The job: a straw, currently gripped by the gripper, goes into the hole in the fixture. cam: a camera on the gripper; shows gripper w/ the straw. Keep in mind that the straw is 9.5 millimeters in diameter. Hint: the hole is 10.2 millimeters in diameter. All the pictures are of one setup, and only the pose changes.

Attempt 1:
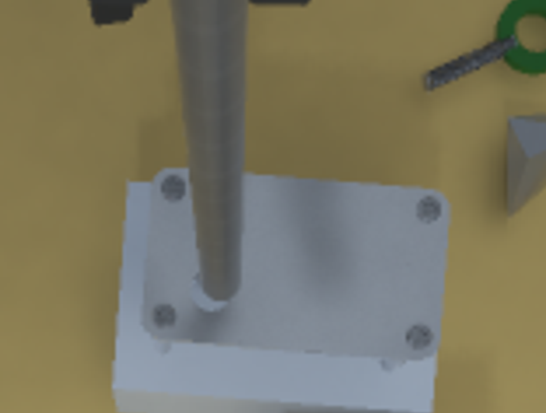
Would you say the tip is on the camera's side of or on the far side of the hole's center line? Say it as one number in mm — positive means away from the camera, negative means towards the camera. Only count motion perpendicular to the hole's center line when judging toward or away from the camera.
-0.6
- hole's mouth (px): (210, 290)

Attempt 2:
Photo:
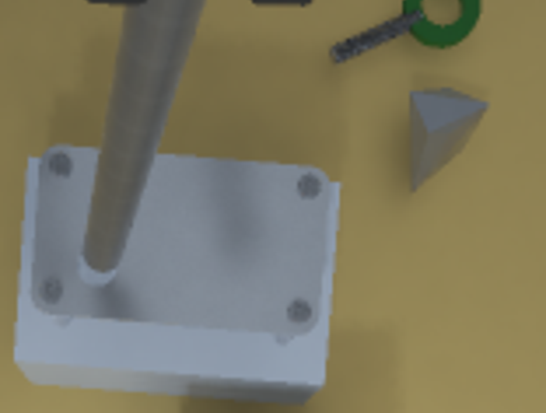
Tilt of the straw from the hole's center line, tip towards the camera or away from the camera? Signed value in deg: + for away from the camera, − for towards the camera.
+2
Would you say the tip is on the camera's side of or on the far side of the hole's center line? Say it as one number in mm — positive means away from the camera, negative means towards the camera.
-2.7
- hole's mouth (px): (97, 266)

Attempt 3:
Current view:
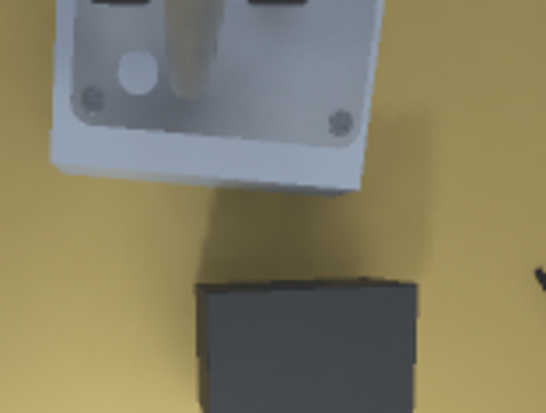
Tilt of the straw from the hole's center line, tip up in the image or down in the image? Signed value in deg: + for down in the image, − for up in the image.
-1
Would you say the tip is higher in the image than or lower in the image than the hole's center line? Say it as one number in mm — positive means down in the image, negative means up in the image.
+4.8
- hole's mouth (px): (138, 72)

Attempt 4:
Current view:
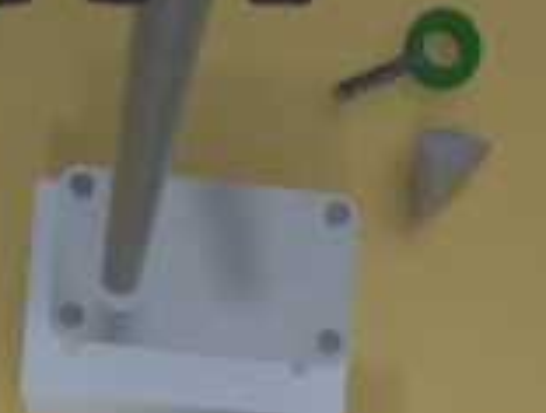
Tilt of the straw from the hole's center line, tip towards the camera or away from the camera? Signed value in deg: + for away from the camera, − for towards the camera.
+1
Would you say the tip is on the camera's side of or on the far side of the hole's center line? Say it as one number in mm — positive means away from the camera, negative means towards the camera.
+1.6
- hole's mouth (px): (119, 290)

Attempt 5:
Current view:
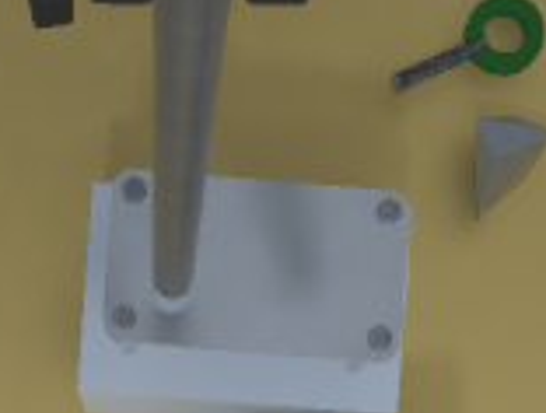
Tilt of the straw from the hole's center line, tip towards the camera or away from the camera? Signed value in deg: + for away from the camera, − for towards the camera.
0
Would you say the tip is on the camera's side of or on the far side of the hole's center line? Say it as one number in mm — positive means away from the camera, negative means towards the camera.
0.0
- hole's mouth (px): (171, 292)

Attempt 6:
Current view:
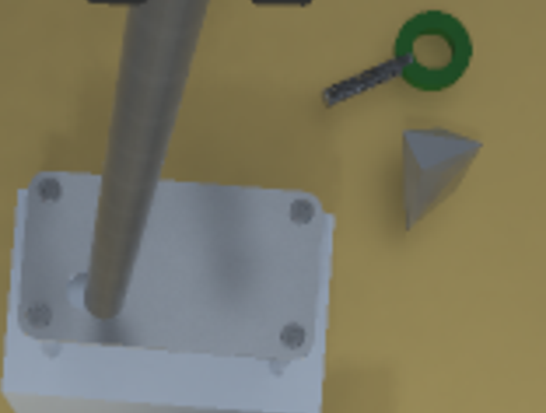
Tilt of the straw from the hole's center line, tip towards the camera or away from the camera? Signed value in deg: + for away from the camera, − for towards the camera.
+1
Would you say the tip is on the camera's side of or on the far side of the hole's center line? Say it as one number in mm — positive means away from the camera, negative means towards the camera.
-7.6
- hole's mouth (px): (86, 290)

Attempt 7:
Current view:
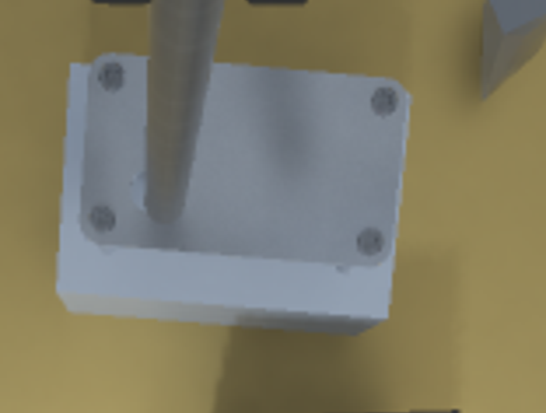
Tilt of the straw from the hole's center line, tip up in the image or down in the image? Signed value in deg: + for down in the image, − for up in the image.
0
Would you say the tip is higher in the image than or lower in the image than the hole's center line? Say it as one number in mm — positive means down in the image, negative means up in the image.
+2.8
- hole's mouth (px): (152, 190)

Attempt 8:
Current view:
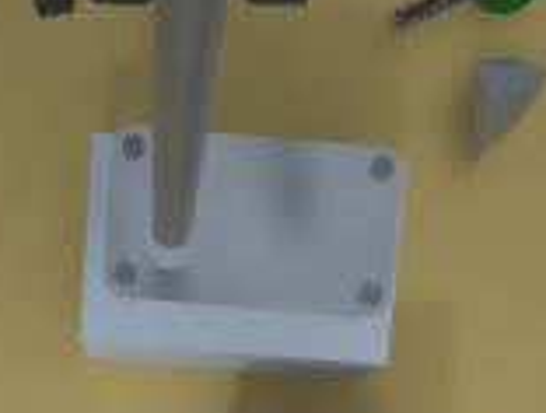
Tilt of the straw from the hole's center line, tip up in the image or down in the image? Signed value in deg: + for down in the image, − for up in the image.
0
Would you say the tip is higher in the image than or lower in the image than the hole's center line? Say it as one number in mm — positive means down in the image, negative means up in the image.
-0.1
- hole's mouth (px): (170, 248)
